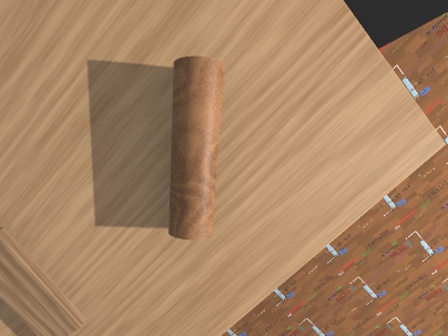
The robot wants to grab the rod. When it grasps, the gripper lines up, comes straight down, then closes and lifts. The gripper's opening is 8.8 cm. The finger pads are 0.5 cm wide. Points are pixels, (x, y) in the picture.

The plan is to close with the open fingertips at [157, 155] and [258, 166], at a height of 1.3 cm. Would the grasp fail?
No.
